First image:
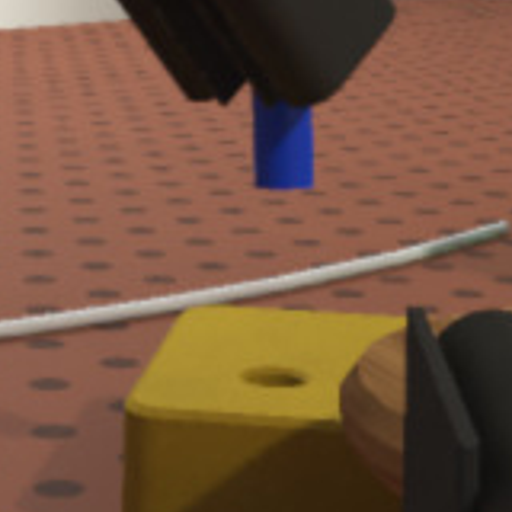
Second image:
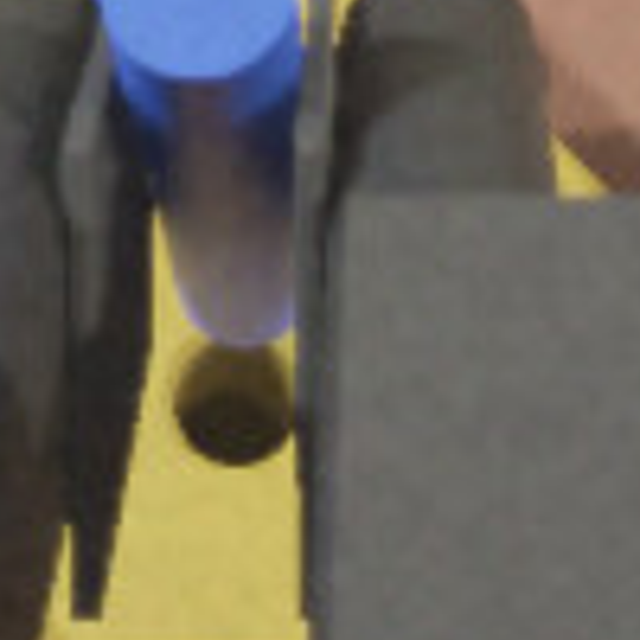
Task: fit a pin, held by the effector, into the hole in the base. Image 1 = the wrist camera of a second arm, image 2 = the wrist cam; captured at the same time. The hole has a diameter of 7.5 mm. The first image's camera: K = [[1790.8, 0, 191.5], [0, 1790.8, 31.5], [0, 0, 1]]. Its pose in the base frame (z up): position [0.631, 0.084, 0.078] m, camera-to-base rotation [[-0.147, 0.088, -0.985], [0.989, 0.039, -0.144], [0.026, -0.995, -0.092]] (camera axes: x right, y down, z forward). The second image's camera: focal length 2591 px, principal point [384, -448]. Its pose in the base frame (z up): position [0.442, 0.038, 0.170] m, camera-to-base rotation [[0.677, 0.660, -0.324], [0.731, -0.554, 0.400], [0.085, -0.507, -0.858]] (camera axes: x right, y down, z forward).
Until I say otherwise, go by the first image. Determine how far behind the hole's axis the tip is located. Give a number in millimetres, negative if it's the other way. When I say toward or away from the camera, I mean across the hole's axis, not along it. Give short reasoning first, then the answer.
The first image: tip at [284, 186], hole at [275, 376]
The second image: tip at [247, 273], hole at [238, 397]
Let g be the gap along the axis, d the offset away from the first image's camera, and s the offset to the right in the first image
s ≈ 0.4 mm
In the first image it looks 22.5 mm out along the axis: 0.96 g + 0.28 d = 22.5
In the second image it looks -0.5 mm across the axis (right is positive): -0.83 d + 0.56 s = -0.5
Solving: g = 23.2 mm, d = 0.9 mm
Answer: 0.9
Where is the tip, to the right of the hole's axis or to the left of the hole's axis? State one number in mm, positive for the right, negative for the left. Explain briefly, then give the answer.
Tip at [284, 186], hole at [275, 376]
Gap along the axis ≈ 23.2 mm
Pushed straight in, it lands at [278, 375]
Its miss has a component of 3.1 px to the right
Scale that way ≈ 8.27 px/mm
Offset = 3.1 / 8.27 = 0.4 mm
Answer: 0.4
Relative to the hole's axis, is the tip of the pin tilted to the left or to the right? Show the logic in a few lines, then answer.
Tip at [284, 186]
10 mm back along its center line: [281, 103]
If it were straight, that would be at [286, 103]
The difference has a component of 4.7 px to the left
At about 8.36 px/mm, that's 4.7 / 8.36 = 0.6 mm
Its top leans asin(0.6 / 10) = 3° that way, so its tip points to the right
Answer: right
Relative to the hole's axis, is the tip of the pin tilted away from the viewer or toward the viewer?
toward
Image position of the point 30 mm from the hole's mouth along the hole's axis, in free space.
[282, 131]
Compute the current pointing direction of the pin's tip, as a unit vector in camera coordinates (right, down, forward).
[0.03, 1.00, 0.03]
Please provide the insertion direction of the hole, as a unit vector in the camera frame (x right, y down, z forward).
[-0.03, 1.00, 0.09]
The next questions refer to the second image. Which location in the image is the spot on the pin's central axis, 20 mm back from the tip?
[226, 149]
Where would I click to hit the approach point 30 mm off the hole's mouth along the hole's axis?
[261, 253]
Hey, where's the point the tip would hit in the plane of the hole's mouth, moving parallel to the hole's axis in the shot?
[231, 381]
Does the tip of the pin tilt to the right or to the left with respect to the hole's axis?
right
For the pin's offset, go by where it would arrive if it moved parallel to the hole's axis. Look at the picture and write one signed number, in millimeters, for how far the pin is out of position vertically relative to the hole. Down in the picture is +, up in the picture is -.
-0.9 mm
